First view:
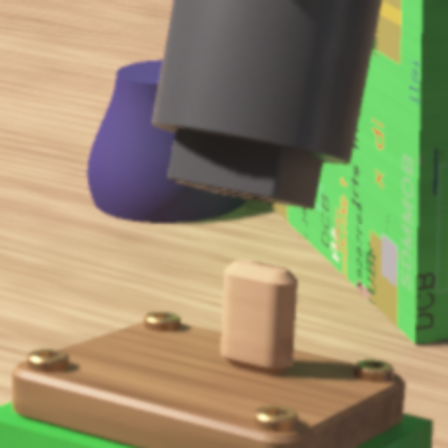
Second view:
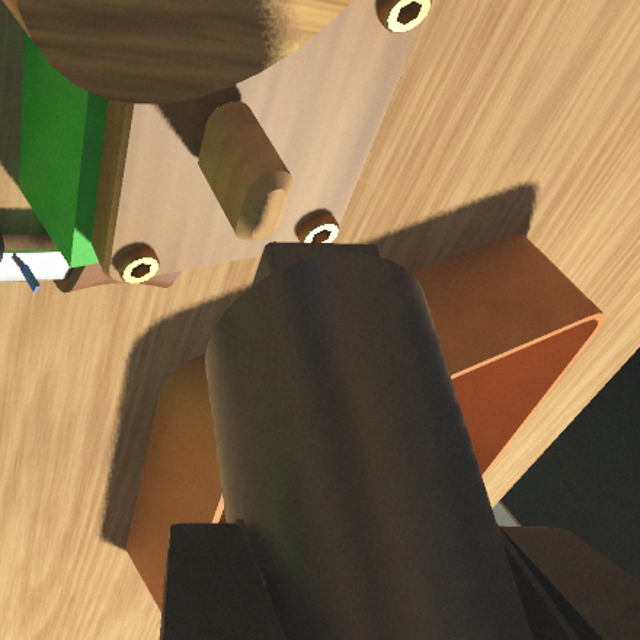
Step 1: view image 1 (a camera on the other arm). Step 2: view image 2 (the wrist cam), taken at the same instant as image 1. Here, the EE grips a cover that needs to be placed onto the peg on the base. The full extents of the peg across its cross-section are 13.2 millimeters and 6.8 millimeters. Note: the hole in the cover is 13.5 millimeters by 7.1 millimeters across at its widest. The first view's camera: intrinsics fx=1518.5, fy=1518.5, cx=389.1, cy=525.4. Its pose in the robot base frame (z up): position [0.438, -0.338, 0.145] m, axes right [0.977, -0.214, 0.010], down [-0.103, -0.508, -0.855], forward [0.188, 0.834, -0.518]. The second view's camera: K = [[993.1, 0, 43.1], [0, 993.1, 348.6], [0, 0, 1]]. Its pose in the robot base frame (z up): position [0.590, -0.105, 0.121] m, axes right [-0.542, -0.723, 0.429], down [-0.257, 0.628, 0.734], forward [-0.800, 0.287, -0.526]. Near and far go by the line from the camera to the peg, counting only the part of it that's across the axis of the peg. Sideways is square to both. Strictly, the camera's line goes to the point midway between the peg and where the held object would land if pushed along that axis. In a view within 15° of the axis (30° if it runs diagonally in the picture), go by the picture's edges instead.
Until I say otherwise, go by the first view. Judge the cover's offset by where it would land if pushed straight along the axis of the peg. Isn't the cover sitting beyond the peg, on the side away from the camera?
Yes
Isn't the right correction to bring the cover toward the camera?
Yes
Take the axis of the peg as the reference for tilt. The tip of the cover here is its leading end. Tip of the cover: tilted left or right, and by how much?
Left by 8°
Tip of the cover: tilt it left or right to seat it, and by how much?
Right by 8°
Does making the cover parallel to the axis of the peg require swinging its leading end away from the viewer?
Yes
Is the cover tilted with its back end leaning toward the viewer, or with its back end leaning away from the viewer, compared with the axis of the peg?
Away
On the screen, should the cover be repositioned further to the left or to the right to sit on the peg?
It should be repositioned further to the right.
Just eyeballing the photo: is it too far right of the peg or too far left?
It's too far left.
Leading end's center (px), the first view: x=241, y=195
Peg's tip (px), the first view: x=261, y=265
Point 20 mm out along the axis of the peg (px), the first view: x=268, y=143
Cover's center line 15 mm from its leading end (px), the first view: x=258, y=103
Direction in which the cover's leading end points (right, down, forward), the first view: [-0.20, 0.97, 0.15]
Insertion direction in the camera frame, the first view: [-0.09, 0.92, 0.39]
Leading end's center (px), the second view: x=301, y=295
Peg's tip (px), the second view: x=268, y=215
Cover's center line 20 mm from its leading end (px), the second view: x=329, y=422
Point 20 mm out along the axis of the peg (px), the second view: x=333, y=328
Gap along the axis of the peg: 11.2 mm
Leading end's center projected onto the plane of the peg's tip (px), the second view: x=268, y=235
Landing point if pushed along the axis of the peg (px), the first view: x=238, y=262
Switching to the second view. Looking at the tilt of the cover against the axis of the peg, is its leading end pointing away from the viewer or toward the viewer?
Away
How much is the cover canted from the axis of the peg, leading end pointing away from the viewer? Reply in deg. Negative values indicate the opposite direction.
8
